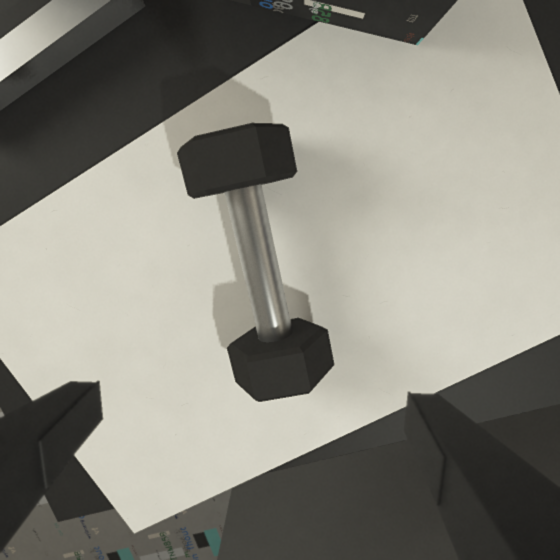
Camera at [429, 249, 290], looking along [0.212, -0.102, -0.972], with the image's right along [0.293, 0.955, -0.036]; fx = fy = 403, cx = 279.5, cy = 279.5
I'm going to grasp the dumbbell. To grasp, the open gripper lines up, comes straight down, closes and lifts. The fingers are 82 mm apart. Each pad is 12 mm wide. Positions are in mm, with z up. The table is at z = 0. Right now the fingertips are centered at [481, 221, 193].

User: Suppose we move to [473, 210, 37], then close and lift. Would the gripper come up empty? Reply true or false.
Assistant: true
